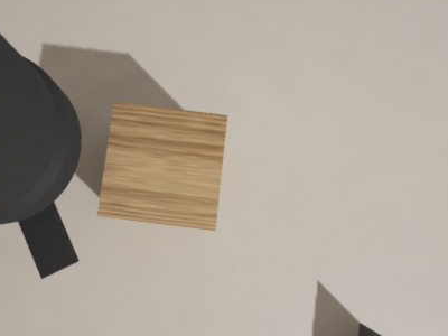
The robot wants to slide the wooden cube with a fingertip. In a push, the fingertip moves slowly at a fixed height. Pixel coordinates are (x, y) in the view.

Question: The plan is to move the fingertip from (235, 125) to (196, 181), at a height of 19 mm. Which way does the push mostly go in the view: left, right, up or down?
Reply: down

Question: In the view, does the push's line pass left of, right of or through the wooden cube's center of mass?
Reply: Right of it

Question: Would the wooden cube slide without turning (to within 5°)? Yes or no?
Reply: No
